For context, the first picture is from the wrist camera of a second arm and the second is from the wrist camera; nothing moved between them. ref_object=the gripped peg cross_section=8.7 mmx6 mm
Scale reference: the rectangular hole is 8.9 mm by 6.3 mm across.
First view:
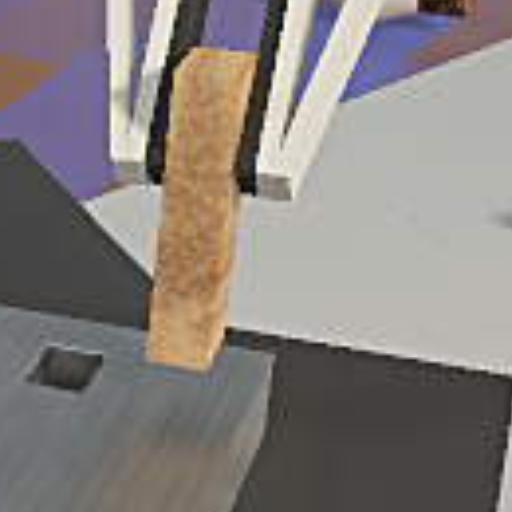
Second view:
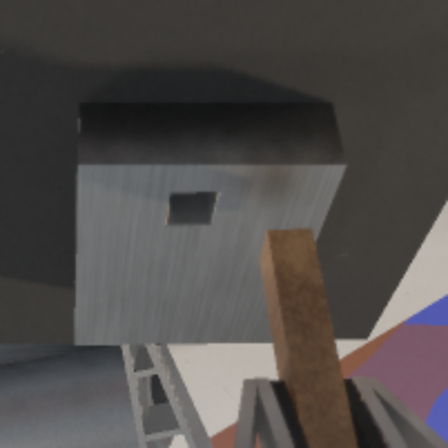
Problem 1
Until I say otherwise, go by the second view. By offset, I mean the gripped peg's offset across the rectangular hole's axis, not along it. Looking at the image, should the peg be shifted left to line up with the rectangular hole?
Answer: Yes
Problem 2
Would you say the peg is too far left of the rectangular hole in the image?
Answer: No
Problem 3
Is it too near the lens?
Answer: No
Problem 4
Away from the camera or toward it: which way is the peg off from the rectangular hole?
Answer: away
